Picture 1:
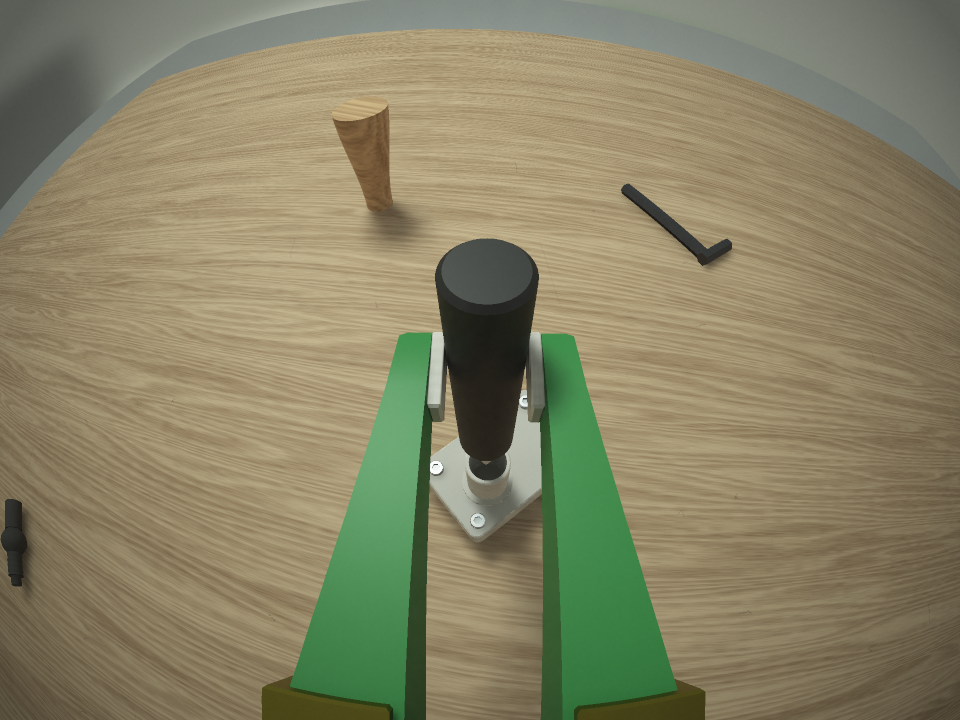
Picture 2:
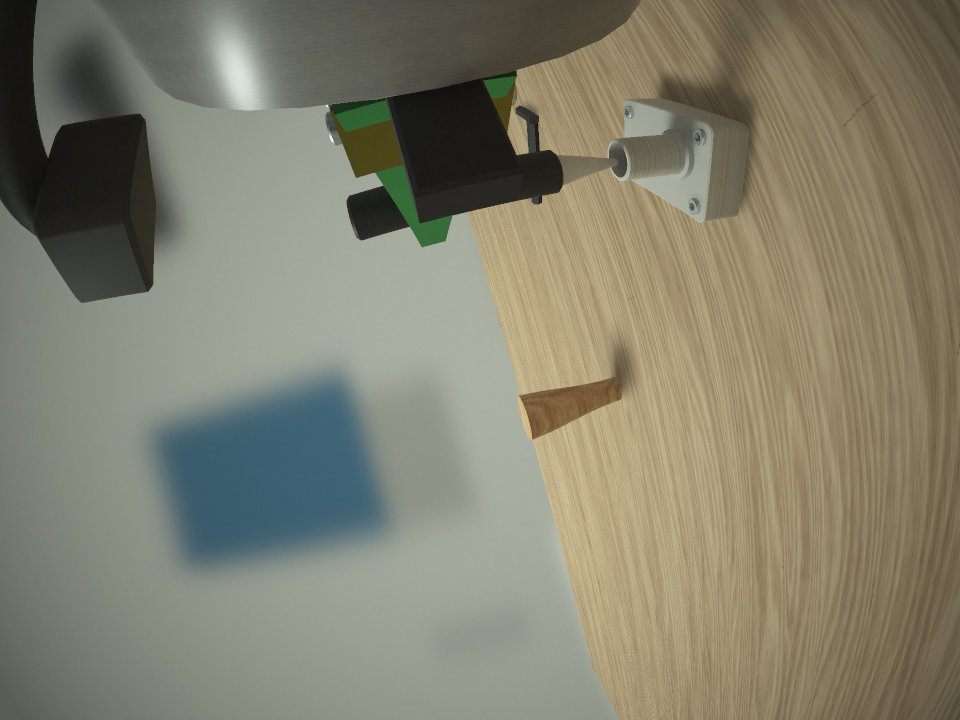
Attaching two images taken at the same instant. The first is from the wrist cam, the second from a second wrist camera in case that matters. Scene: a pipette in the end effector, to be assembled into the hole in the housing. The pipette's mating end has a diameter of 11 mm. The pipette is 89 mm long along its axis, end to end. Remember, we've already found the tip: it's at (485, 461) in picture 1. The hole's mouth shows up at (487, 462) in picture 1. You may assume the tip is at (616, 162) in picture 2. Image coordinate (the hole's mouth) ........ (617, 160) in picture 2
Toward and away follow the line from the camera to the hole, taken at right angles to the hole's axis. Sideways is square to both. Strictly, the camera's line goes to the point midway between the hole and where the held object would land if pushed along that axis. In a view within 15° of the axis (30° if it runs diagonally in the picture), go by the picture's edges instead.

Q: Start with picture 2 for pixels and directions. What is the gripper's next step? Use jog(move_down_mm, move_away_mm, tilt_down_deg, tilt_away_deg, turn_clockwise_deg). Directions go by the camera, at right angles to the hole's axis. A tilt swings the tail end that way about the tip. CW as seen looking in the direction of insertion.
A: jog(-0.6, 0.2, 0, 0, 0)
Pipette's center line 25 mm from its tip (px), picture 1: (486, 434)
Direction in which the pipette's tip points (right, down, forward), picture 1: [0.01, 0.50, 0.87]
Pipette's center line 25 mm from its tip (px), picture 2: (549, 171)
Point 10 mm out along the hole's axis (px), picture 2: (592, 163)
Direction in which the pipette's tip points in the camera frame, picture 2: [0.96, -0.28, 0.09]
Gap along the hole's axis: 0.7 mm
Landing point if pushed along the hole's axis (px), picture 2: (618, 161)
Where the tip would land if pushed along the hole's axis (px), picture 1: (485, 461)
